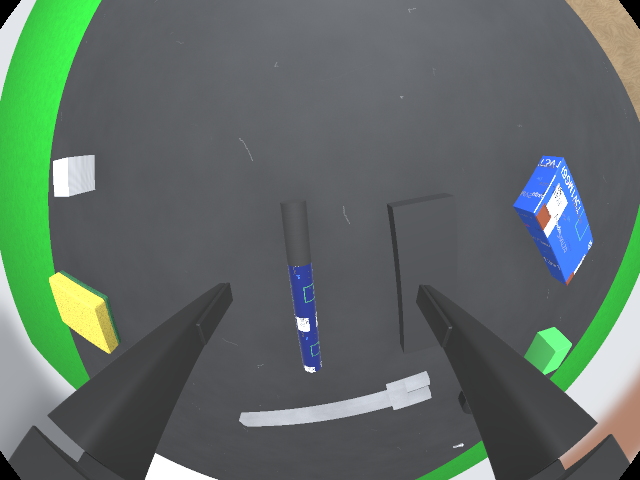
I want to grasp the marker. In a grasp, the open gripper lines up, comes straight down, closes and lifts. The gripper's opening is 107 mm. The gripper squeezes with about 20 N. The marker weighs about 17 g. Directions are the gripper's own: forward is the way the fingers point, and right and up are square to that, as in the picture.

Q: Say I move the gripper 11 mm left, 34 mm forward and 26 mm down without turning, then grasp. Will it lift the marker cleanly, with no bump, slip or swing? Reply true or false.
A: true

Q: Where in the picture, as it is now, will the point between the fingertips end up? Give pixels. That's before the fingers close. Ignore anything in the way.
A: (309, 300)

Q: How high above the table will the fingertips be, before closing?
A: 6 mm

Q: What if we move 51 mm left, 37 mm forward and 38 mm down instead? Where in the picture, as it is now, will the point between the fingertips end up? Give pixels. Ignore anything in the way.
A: (258, 309)

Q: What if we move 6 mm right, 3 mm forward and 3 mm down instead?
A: (334, 297)
